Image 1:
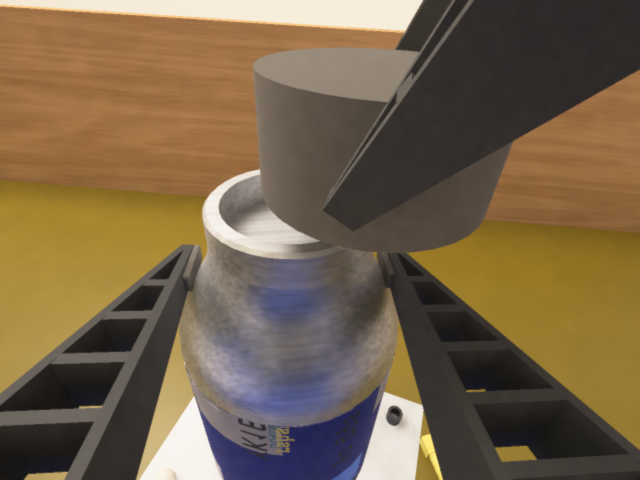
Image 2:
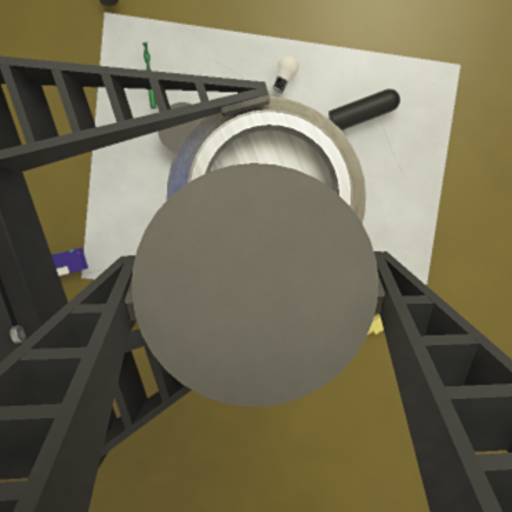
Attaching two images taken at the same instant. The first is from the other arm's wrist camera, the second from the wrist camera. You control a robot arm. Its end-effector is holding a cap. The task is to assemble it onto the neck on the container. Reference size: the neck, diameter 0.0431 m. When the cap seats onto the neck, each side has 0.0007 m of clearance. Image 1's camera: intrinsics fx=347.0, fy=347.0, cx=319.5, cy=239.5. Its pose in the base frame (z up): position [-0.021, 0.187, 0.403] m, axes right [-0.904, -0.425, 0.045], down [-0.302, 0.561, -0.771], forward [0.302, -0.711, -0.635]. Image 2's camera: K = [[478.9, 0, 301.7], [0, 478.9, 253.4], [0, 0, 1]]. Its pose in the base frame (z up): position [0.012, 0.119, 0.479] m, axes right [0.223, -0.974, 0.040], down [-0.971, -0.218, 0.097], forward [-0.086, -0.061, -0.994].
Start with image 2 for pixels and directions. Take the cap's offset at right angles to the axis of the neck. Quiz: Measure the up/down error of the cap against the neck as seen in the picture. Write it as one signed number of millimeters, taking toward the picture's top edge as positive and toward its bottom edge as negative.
-19 mm

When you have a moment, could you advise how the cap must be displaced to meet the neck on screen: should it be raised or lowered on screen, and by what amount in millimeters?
Raised, 19 mm

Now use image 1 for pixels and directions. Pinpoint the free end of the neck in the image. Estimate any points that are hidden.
(291, 201)

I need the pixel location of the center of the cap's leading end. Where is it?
(370, 186)

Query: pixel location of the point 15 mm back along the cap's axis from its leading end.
(380, 117)

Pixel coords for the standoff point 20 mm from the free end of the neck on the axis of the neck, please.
(291, 121)

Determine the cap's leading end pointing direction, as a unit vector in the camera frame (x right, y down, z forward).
[-0.04, 0.81, 0.59]

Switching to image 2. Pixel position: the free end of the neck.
(271, 194)

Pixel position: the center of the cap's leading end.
(257, 272)

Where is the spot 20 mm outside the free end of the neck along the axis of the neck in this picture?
(274, 190)

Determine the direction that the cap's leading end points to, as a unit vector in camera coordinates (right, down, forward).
[-0.09, -0.08, 0.99]

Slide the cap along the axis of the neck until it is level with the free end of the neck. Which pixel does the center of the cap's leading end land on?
(257, 268)

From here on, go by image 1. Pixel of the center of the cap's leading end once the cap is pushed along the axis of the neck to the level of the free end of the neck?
(365, 221)
